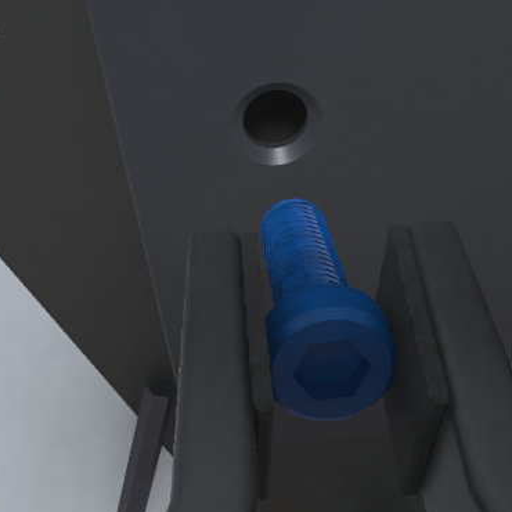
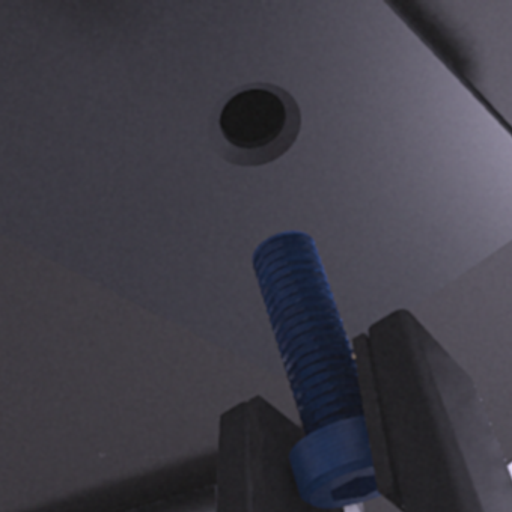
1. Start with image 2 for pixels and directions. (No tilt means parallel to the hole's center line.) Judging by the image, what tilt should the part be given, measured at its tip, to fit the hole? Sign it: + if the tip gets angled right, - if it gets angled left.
5°
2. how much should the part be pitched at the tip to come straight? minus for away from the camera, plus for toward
-10°
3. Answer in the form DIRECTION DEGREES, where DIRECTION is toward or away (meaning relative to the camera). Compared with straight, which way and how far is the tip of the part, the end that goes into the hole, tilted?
toward 10
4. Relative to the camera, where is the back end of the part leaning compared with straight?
Away from the camera
